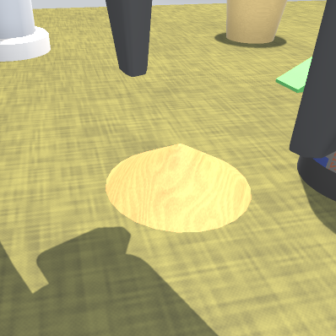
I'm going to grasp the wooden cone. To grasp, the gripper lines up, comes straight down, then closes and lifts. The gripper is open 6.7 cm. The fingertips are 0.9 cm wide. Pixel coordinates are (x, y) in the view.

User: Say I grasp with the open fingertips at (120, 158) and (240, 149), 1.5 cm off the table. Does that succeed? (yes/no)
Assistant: no
